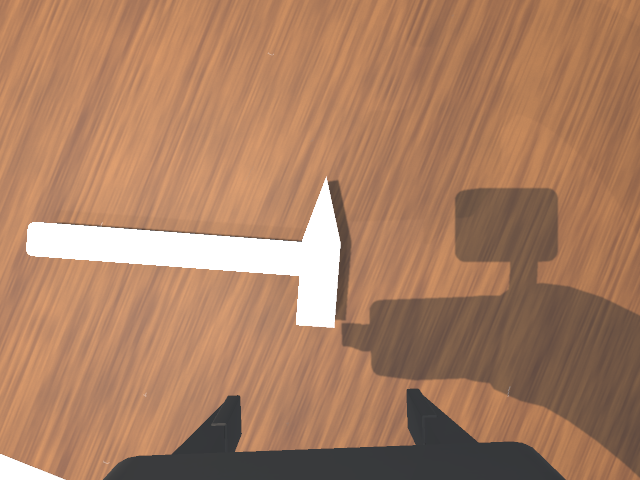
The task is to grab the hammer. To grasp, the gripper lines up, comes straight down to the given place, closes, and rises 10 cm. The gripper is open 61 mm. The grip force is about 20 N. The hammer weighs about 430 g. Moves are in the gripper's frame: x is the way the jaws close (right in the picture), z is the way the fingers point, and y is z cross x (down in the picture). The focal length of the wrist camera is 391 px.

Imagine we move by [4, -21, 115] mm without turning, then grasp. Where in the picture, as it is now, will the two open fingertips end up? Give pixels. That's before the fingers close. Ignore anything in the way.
[280, 304] and [372, 301]

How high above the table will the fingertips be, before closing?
21 mm

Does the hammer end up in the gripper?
Yes.
